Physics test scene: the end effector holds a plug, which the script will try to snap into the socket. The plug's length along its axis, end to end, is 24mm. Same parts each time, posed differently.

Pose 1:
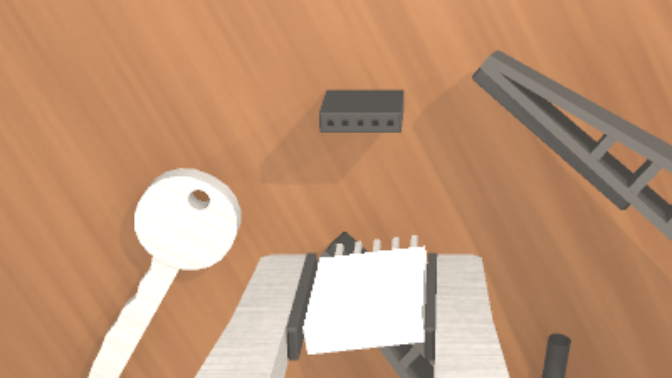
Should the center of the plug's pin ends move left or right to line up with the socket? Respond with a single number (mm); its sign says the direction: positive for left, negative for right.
5.8
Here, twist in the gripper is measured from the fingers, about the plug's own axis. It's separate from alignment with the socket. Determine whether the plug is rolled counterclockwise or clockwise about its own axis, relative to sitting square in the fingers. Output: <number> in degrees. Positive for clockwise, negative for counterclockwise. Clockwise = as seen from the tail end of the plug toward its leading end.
-7
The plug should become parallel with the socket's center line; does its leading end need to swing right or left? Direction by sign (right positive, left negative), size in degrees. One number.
0
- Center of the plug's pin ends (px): x=377, y=241
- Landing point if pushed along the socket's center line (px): x=392, y=138

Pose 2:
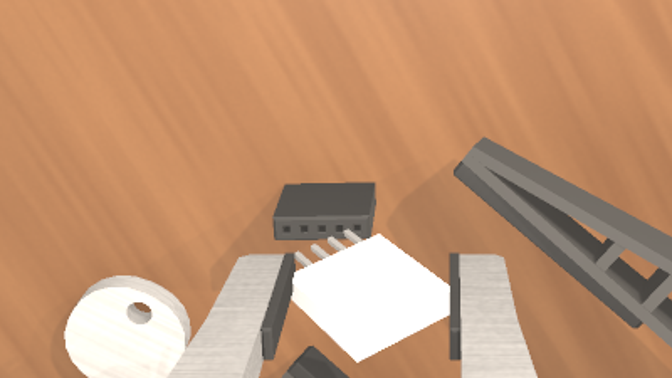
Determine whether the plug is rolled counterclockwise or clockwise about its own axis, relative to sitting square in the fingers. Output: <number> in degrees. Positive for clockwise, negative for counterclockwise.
-9
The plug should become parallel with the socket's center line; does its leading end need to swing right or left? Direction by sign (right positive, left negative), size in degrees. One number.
32
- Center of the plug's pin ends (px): x=313, y=247
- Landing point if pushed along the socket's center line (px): x=321, y=217

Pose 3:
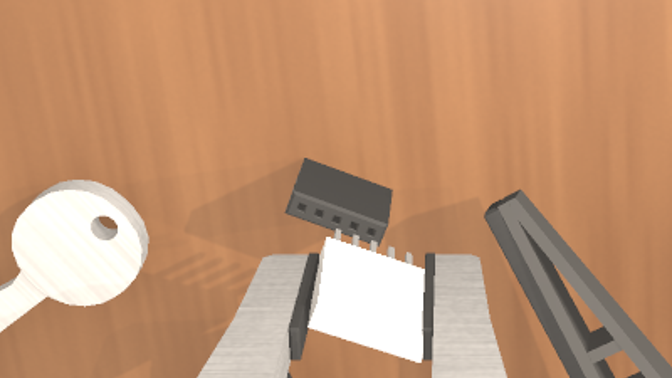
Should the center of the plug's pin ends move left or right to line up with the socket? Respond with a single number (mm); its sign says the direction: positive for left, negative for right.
5.5
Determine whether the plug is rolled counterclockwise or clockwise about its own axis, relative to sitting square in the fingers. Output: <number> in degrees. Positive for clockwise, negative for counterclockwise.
22
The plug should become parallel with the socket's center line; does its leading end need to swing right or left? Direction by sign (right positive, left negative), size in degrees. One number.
3
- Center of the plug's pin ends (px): x=373, y=243
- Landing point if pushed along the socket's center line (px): x=374, y=233

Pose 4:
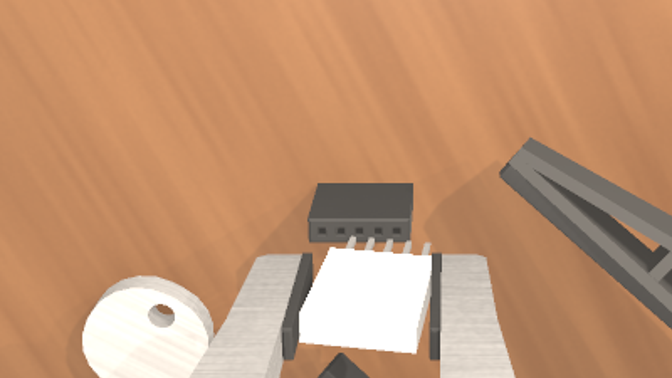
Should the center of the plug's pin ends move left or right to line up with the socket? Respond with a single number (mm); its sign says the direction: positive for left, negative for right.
4.4
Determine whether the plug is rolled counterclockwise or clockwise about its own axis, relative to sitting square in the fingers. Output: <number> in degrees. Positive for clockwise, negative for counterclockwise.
2
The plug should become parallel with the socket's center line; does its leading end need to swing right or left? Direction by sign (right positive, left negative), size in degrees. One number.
-6
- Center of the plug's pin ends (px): x=390, y=242
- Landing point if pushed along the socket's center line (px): x=390, y=239

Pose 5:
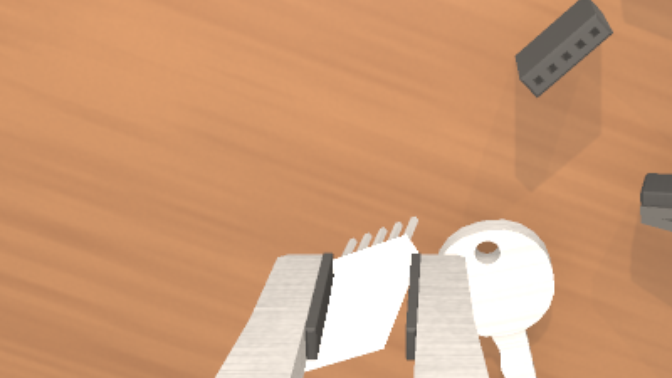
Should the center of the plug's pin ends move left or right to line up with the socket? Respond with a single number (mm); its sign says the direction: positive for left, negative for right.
-26.0
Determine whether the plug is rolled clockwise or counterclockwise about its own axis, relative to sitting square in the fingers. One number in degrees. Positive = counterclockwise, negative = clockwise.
31
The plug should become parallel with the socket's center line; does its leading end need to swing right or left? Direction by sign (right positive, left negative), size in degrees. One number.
-13
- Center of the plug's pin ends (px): x=383, y=230
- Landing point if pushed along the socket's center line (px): x=388, y=199

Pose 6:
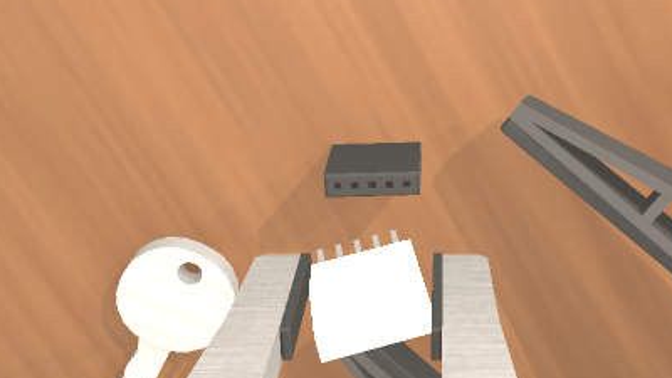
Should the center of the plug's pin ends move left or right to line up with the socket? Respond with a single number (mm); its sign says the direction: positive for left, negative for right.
-0.7
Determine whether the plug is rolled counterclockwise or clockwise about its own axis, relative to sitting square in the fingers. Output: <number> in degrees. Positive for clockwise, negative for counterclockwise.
-11
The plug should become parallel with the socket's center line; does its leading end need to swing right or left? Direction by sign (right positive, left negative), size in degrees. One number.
10
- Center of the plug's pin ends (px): x=356, y=242
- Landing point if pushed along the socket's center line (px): x=364, y=203

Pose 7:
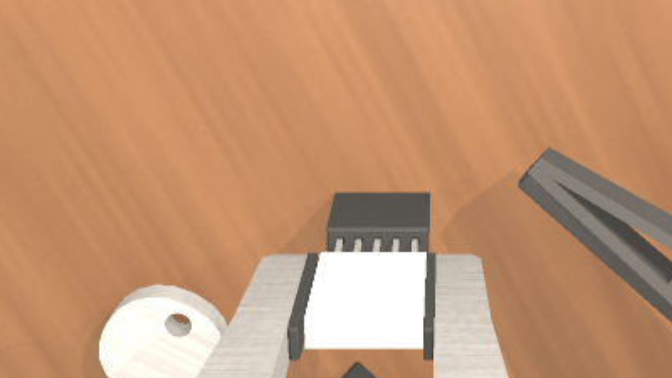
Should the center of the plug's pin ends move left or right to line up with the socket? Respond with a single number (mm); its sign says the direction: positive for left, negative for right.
0.0
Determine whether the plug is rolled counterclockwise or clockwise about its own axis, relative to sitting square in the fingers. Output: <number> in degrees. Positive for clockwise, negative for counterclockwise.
0
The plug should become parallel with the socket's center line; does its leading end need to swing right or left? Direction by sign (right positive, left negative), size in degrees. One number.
0
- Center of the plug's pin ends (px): x=377, y=242
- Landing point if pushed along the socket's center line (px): x=377, y=241

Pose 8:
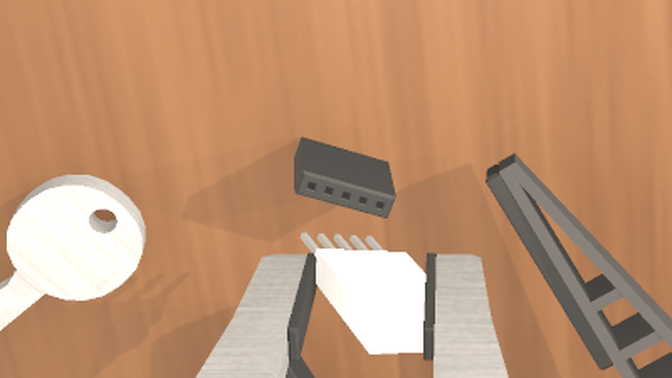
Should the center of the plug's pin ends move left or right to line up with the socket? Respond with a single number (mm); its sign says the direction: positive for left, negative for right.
-1.9
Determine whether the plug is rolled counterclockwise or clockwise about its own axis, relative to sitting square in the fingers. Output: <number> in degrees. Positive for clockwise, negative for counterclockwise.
23
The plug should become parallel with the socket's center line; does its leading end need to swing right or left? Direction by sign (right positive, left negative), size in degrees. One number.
22
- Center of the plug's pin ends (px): x=336, y=236
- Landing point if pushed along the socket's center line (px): x=333, y=207
